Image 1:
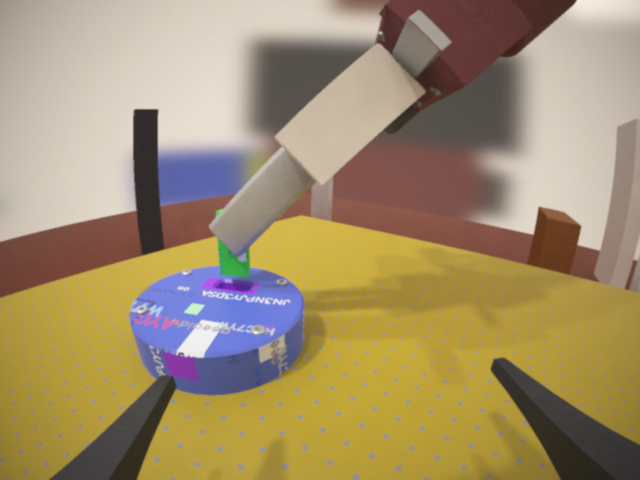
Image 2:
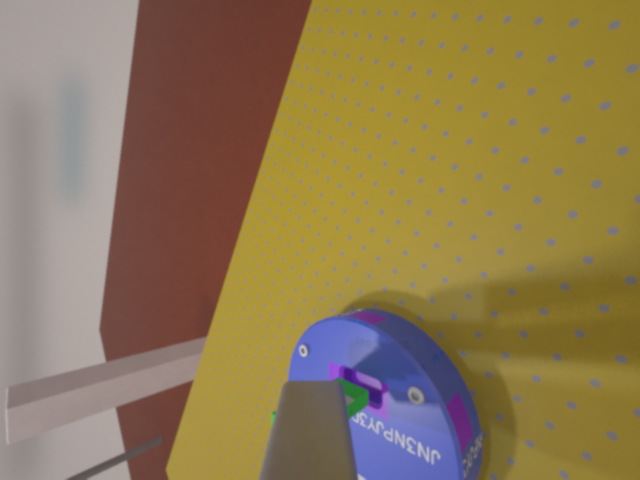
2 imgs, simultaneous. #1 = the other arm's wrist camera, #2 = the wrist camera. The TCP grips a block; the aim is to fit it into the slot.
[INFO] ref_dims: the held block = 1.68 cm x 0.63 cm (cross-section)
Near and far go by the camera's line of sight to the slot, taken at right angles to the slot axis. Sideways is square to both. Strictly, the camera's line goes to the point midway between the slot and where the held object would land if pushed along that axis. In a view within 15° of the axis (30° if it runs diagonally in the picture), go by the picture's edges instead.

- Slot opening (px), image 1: [233, 284]
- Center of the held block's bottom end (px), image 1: [235, 273]
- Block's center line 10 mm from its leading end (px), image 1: [234, 257]
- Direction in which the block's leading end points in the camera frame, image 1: [-0.04, 0.96, 0.29]
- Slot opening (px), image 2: [359, 386]
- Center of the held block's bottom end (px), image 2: [352, 390]
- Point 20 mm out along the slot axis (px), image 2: [329, 405]
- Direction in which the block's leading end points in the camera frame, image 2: [0.70, 0.00, 0.72]
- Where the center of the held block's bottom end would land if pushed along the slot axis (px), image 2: [361, 384]
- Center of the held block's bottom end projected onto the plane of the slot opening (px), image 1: [236, 284]

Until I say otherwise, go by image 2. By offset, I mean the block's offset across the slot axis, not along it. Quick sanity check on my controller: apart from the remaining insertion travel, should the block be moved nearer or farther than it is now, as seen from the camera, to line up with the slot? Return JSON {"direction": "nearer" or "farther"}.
{"direction": "farther"}

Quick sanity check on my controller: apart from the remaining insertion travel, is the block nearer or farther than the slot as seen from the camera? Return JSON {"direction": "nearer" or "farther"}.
{"direction": "nearer"}
